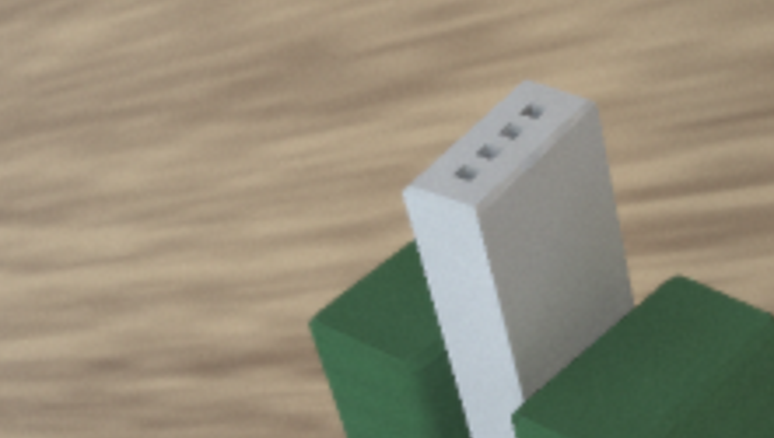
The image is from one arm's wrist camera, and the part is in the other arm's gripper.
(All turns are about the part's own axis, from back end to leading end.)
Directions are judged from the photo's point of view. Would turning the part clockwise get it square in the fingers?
yes
